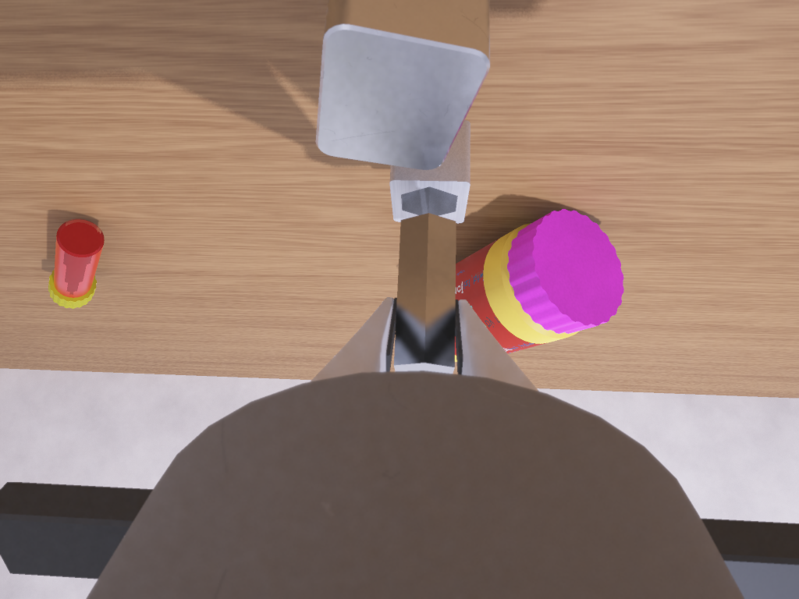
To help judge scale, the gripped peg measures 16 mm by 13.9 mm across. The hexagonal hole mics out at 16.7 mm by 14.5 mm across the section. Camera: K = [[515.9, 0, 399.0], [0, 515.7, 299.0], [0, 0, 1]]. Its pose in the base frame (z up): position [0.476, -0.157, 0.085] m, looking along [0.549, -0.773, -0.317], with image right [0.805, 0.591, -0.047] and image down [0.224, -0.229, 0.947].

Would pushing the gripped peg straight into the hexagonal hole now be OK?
Yes. It's lined up and straight, so push it straight in.
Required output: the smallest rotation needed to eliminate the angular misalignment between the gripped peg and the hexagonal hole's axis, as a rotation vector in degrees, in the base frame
[0, 0, 0]
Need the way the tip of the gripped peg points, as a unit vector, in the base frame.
[0.00, 0.00, -1.00]
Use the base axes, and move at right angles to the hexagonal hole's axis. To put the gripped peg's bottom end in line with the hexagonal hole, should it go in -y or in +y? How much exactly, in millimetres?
0.0 mm
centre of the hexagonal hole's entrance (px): [429, 203]
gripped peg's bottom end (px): [428, 227]
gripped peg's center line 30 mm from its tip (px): [424, 340]
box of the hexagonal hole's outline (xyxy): [401, 187, 457, 217]
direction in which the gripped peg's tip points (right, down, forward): [0.04, -0.95, 0.32]
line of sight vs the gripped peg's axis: 64 degrees
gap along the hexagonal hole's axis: 7.1 mm
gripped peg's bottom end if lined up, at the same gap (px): [428, 227]
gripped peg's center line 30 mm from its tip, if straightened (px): [424, 340]
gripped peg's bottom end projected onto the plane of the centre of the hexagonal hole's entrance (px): [429, 203]
